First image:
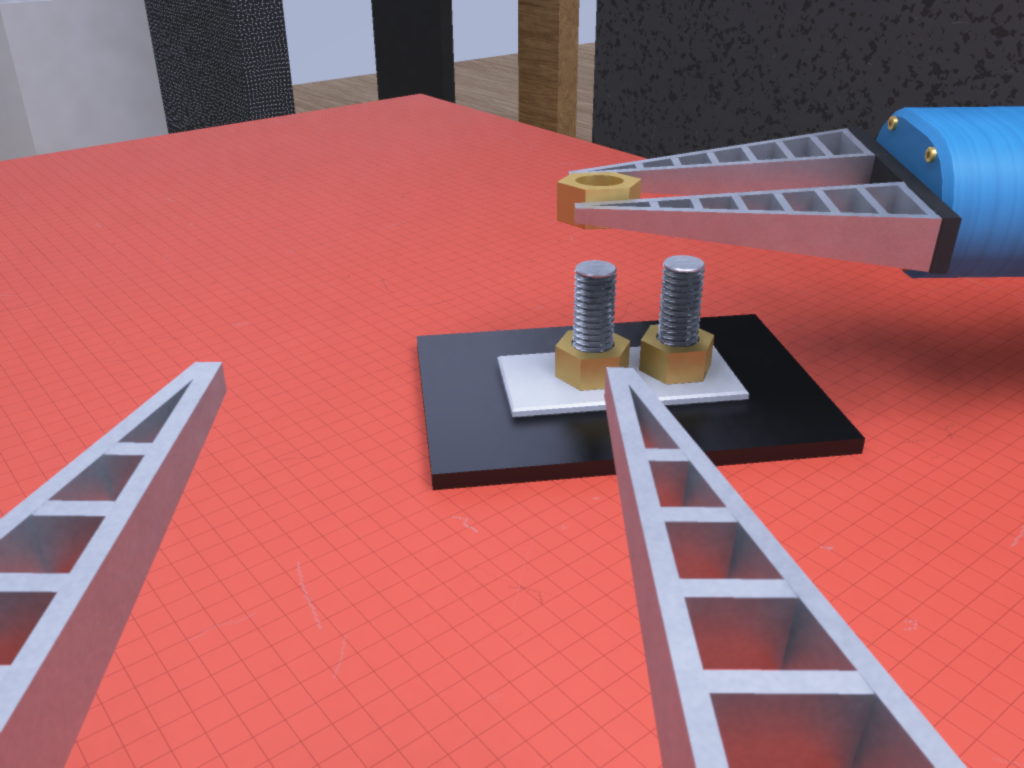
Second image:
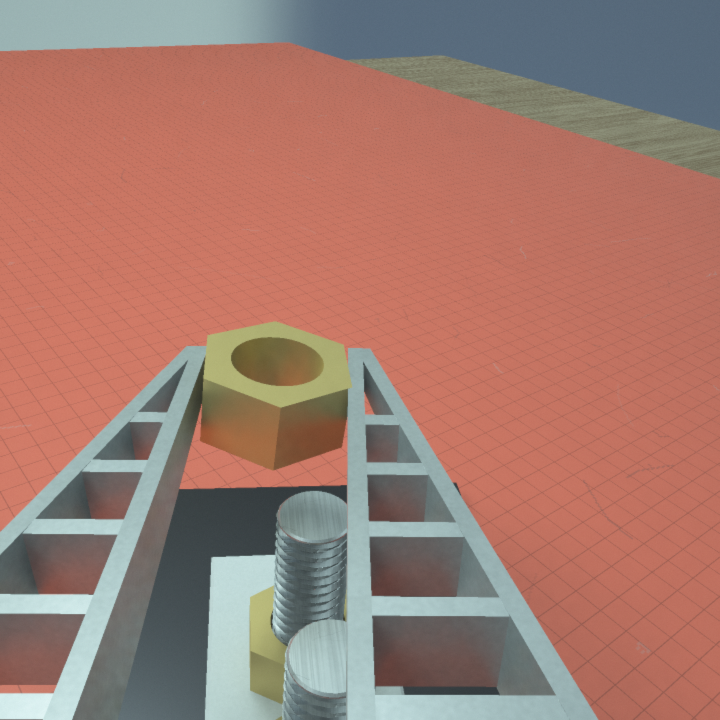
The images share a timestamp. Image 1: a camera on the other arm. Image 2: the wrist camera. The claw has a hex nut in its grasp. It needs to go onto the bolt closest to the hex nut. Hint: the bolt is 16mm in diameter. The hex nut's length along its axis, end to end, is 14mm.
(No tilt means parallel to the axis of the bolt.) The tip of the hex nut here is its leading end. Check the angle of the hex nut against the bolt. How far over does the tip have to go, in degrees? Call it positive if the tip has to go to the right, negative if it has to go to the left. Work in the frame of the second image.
+4°
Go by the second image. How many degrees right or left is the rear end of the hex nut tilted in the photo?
4° right.
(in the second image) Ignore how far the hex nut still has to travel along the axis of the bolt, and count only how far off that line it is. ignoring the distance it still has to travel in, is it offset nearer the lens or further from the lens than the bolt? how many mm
further from the lens, 1.1 mm
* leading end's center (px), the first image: [598, 219]
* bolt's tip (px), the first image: [595, 267]
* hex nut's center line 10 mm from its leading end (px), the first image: [599, 190]
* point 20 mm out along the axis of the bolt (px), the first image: [597, 215]
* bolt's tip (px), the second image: [315, 514]
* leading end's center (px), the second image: [271, 421]
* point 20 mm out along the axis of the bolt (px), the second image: [321, 435]
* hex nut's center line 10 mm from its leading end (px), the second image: [276, 377]
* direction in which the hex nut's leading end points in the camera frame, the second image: [-0.15, 0.85, 0.50]
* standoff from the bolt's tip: 21.9 mm
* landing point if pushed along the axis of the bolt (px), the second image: [268, 509]
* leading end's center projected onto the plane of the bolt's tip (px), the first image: [596, 277]
